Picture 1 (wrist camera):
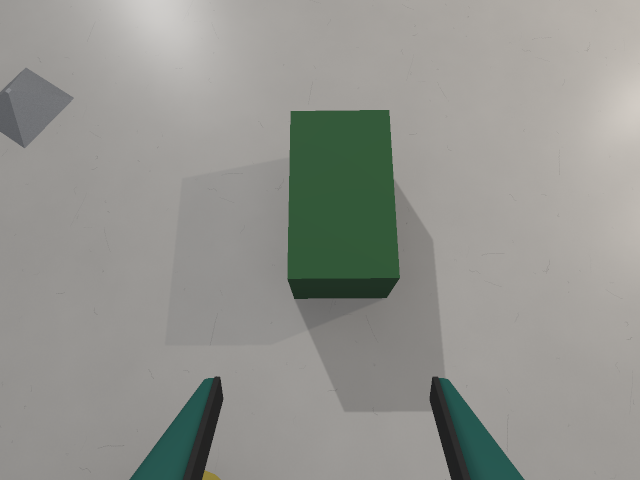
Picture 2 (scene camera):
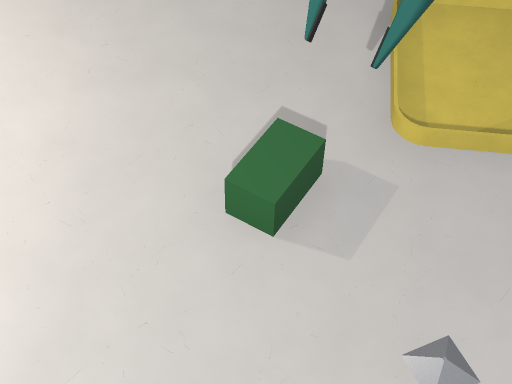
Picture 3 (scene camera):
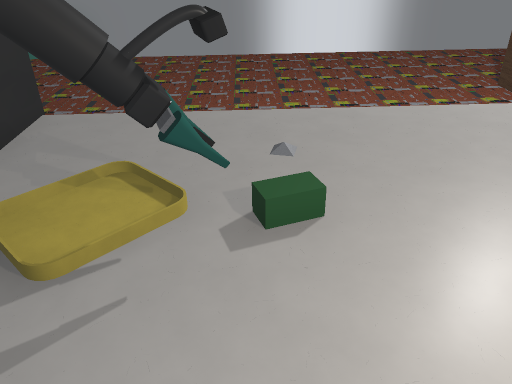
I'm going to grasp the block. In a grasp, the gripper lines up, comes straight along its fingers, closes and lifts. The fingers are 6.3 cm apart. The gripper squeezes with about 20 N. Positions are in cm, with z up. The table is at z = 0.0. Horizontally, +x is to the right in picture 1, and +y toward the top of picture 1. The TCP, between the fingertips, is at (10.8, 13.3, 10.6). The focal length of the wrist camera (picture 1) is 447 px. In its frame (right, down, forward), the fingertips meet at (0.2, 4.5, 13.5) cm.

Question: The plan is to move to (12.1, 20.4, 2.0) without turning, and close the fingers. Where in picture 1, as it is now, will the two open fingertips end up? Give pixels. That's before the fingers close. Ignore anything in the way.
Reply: (289, 248) and (407, 247)

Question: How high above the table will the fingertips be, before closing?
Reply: 2.0 cm

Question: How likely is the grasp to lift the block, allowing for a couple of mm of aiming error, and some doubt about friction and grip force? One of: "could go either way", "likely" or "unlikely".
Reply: could go either way

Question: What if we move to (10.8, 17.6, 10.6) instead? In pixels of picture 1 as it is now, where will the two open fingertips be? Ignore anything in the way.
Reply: (231, 251) and (420, 250)

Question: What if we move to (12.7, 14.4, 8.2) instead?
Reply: (289, 354) and (463, 354)

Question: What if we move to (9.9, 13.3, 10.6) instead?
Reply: (190, 387) and (398, 387)
